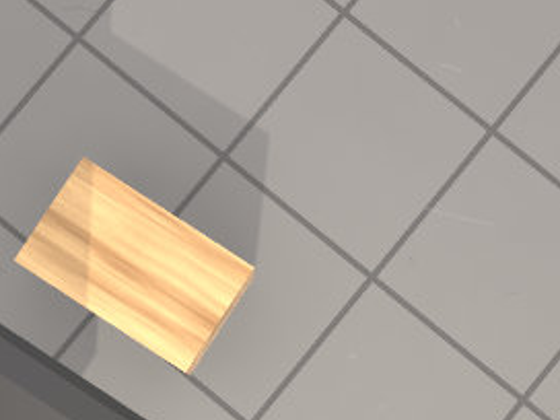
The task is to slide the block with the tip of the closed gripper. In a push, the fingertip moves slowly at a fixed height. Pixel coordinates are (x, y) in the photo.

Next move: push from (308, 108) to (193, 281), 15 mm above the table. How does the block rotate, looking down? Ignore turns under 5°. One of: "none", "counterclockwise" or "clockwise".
clockwise
